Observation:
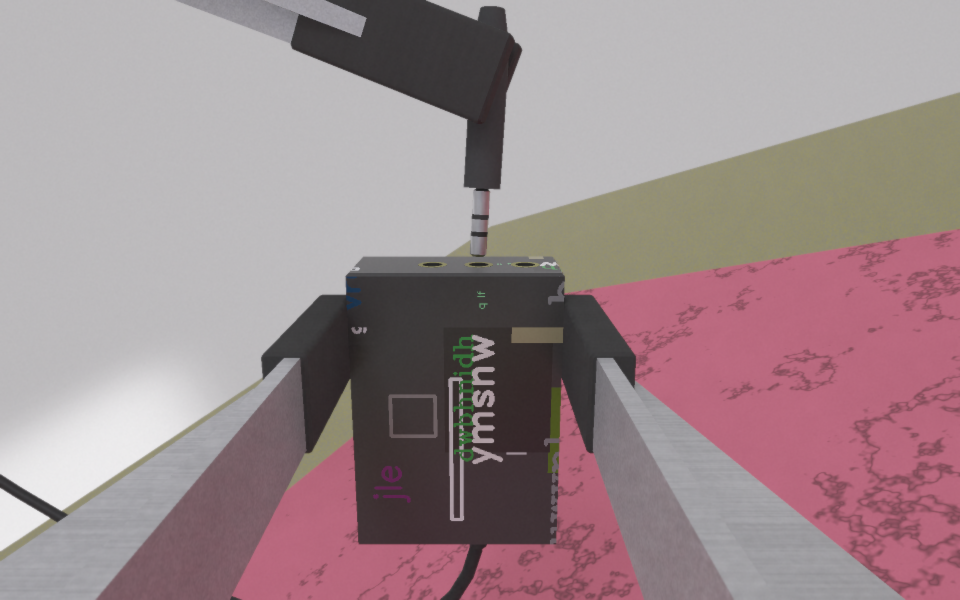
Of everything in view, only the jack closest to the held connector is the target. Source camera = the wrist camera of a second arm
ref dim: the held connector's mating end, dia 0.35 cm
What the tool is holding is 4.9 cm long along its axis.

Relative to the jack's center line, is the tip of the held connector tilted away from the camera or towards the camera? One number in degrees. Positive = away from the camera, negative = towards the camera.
-4
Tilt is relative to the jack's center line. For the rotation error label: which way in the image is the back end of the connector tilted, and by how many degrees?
Right, 3°
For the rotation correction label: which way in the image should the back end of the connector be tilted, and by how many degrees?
Left, 3°
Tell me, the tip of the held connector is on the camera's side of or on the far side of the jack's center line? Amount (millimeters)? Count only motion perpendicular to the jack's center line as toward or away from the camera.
0 mm
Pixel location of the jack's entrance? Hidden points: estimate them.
x=478, y=264
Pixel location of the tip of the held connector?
x=477, y=256
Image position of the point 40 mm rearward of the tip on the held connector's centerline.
x=489, y=55
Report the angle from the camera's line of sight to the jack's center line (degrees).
79°
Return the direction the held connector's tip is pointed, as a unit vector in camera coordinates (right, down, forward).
[-0.06, 0.98, 0.18]
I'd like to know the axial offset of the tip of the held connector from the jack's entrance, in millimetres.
2 mm
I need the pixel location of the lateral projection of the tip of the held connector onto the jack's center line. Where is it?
x=478, y=256
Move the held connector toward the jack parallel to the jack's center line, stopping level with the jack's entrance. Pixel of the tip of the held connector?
x=477, y=264
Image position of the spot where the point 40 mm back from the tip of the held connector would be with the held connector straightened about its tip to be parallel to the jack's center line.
x=477, y=53
